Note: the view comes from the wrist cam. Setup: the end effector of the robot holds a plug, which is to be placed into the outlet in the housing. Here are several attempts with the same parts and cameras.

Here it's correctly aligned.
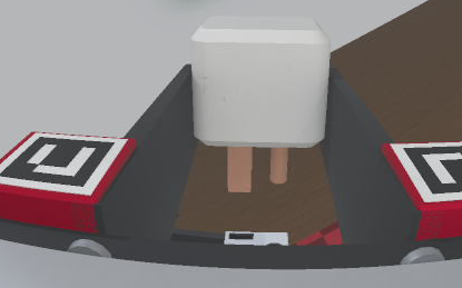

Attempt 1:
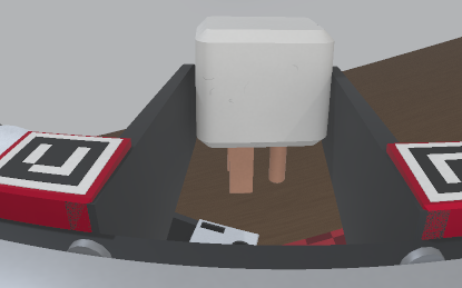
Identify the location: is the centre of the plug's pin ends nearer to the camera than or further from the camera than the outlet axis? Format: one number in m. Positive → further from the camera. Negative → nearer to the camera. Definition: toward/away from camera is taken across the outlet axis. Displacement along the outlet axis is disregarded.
-0.0001
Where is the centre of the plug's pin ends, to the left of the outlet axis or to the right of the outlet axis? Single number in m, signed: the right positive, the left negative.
0.0055
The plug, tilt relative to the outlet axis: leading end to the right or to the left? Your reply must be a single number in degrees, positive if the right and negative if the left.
10

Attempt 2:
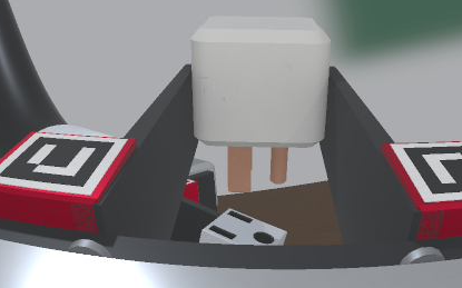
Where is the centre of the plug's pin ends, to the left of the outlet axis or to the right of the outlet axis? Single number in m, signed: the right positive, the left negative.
-0.0005
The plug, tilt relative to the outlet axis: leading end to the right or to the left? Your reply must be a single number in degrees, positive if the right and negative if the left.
11

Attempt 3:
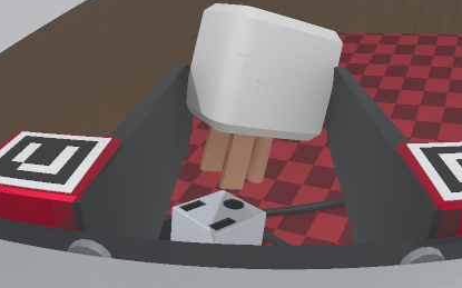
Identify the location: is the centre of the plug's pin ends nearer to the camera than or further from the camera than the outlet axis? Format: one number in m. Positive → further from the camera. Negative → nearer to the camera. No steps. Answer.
-0.0035
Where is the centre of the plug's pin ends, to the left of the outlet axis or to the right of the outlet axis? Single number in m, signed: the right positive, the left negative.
0.0037
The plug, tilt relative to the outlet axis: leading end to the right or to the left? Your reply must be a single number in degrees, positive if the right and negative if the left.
-7

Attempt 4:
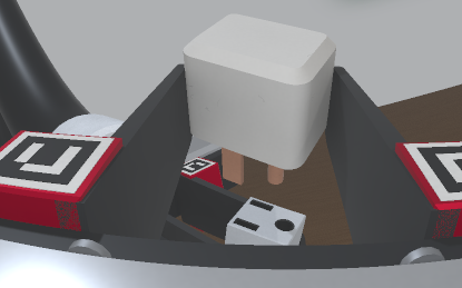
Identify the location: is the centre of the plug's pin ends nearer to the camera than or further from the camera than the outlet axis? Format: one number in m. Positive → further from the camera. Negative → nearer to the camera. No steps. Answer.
-0.0022
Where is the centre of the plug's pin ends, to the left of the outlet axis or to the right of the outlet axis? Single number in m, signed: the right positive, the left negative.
-0.0057
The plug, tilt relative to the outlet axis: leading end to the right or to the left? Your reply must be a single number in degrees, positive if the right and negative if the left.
5

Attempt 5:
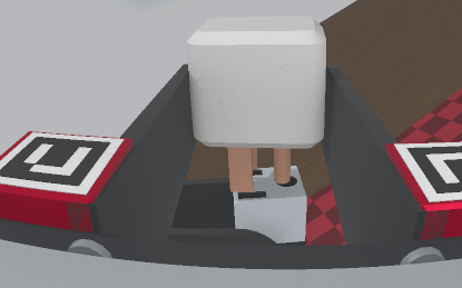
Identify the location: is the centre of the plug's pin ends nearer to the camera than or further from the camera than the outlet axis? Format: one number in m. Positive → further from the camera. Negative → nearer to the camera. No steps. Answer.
-0.0040
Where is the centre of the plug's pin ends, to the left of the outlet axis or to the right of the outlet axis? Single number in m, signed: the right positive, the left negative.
-0.0017
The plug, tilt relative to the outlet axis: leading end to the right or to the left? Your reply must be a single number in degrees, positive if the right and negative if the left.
0

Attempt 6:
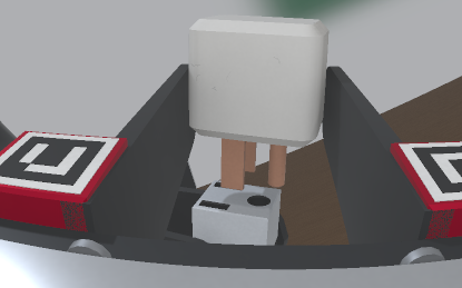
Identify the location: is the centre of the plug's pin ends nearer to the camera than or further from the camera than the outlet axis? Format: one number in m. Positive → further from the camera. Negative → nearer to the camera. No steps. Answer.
0.0030
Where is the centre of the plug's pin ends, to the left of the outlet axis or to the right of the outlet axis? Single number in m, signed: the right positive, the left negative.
0.0048
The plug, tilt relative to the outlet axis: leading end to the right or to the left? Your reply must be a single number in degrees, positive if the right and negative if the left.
0

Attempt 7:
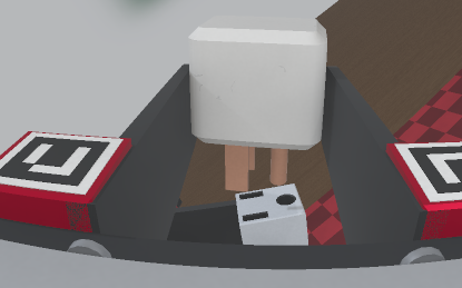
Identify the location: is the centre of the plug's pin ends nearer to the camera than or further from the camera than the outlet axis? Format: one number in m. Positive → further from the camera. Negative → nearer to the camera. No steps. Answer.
-0.0107
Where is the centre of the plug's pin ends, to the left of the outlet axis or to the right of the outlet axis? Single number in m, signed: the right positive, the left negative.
-0.0022
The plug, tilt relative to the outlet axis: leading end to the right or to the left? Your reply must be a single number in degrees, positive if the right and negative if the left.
-9
